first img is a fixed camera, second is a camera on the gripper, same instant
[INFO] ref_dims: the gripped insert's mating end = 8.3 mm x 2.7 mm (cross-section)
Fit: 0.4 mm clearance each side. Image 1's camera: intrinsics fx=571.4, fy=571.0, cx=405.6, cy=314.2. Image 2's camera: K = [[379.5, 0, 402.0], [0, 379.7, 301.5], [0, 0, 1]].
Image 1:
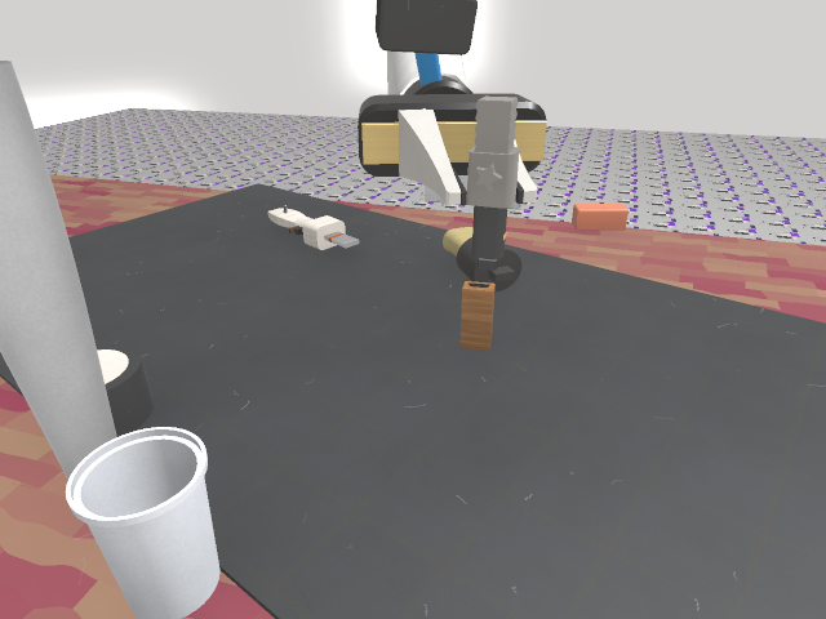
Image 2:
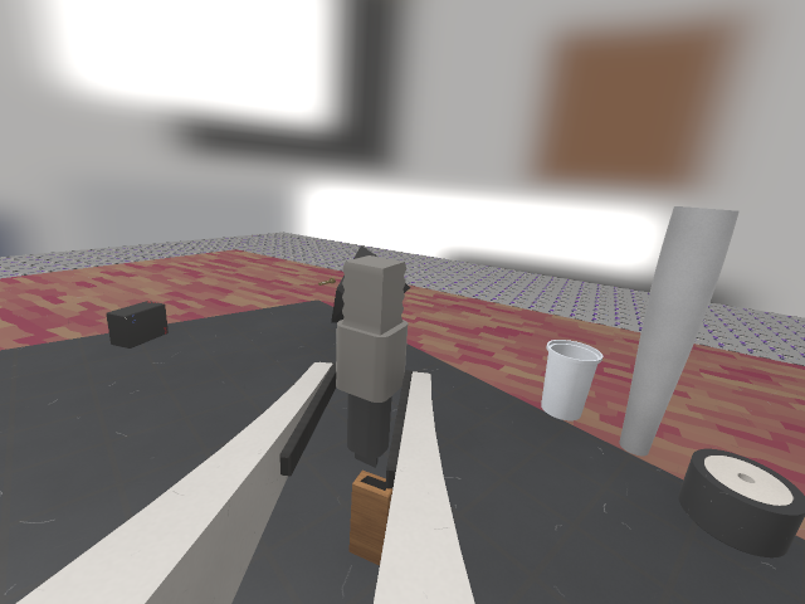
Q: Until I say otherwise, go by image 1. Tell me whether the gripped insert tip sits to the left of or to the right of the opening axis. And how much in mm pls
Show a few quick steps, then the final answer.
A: Tip at (486, 268), opening at (478, 285)
Gap along the axis ≈ 7.8 mm
Pushed straight in, it lands at (486, 285)
Its miss has a component of 7.3 px to the right
Scale that way ≈ 2.39 px/mm
Offset = 7.3 / 2.39 = 3.1 mm
So: 3.1 mm right
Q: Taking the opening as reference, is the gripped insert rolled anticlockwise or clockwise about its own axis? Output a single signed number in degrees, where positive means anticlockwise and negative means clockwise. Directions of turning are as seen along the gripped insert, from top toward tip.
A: -7
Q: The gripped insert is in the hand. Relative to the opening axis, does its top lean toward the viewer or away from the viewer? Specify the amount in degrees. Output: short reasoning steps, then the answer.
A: If it were straight, the gripped insert would be seen about 66° from end-on
It's seen about 67° from end-on
Its top leans 67 - 66 = 1° away from the viewer, so its tip points toward the viewer
So: 1° away
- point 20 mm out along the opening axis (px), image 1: (480, 240)
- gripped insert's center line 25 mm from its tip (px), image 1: (490, 210)
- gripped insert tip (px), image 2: (367, 460)
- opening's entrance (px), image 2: (374, 482)
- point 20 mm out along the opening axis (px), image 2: (378, 430)
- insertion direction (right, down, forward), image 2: [-0.08, 0.95, 0.29]
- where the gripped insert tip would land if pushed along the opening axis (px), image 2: (366, 480)
